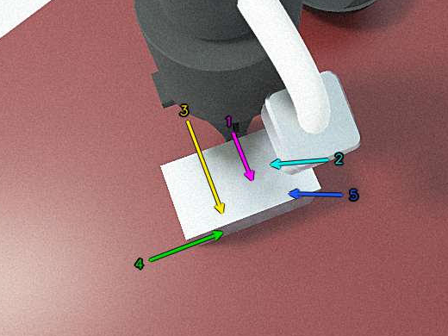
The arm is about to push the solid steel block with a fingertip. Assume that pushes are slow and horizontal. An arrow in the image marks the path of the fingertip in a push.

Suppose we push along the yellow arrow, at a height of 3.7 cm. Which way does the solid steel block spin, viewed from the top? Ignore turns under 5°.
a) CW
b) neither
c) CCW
c
